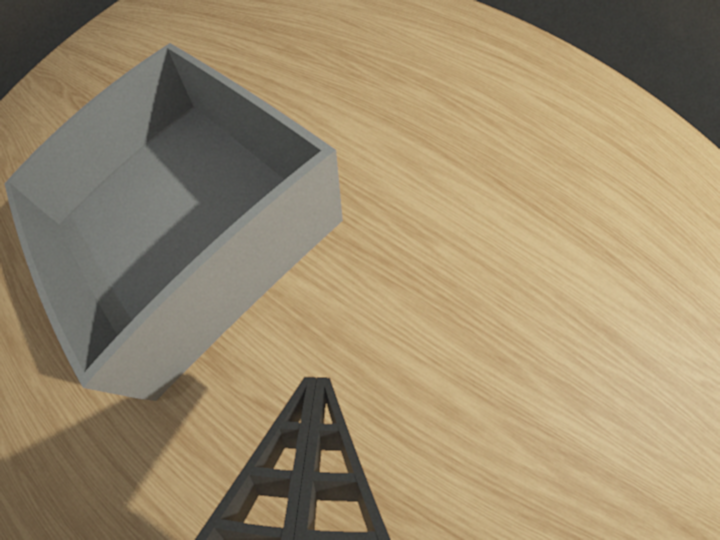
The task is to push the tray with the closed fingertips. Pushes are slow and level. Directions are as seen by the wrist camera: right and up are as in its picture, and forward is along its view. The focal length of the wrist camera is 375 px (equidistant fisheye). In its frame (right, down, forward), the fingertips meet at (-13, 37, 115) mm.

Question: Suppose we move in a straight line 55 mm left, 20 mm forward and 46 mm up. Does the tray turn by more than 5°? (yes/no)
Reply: no

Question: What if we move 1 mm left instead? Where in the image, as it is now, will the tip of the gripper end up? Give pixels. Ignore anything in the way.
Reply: (315, 385)

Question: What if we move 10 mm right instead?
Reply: (347, 386)
